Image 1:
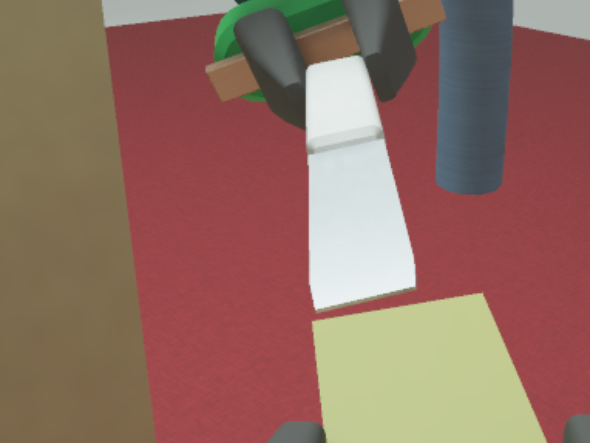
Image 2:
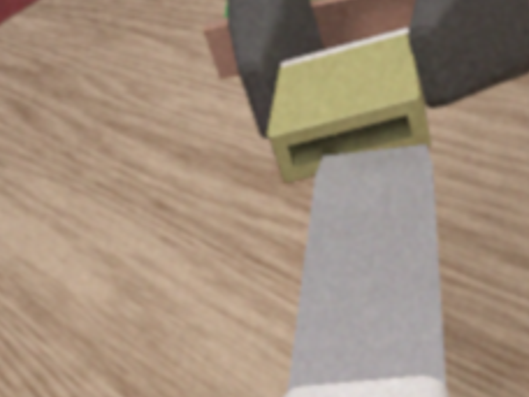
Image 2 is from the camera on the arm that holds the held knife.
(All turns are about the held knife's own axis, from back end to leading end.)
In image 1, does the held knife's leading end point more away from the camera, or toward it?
toward
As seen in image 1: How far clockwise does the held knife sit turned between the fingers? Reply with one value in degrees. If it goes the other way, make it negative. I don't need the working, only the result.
8.4
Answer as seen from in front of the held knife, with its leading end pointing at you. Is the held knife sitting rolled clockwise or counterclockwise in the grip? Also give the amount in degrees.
8.4° clockwise
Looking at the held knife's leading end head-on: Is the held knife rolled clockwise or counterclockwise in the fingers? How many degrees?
8.4° clockwise
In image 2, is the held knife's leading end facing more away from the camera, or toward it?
away
